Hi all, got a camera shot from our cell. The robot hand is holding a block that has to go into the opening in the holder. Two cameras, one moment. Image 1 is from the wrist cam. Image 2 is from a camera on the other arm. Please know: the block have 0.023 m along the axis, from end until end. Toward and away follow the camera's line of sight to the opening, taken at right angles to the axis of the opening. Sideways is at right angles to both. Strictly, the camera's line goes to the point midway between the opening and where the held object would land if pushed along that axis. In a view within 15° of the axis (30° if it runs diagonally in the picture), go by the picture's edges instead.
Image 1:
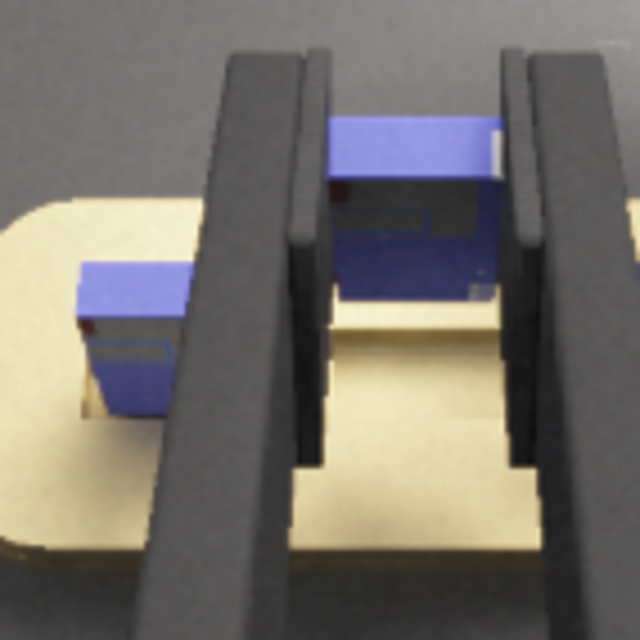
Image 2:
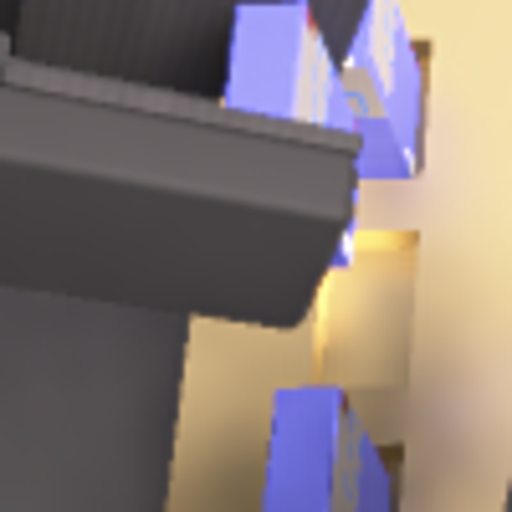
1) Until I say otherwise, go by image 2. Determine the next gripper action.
It's lined up and straight, so push it straight in.

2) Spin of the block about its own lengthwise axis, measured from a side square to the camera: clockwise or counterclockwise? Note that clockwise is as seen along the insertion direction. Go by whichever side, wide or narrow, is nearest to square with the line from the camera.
Clockwise

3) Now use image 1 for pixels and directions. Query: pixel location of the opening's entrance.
(422, 372)

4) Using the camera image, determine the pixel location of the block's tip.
(415, 275)

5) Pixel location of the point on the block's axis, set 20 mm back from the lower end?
(415, 167)

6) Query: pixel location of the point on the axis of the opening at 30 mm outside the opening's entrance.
(423, 233)

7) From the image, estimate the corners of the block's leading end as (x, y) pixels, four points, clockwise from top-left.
(338, 246), (492, 246), (494, 304), (337, 304)

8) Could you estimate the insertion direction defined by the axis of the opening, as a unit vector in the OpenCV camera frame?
[0.00, 0.53, 0.85]

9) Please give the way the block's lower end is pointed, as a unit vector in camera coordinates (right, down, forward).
[0.00, 0.53, 0.85]

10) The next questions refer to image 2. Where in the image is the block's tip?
(326, 205)

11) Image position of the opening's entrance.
(365, 307)

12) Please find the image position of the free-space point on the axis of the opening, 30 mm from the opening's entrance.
(296, 161)

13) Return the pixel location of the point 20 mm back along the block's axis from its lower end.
(272, 91)

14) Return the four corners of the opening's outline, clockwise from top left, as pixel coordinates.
(324, 232), (419, 229), (408, 385), (309, 389)

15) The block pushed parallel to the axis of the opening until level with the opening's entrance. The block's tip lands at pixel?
(371, 302)

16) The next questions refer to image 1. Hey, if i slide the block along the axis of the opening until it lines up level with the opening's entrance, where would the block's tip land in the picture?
(415, 367)

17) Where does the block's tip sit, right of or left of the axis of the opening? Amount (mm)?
Left, 1 mm
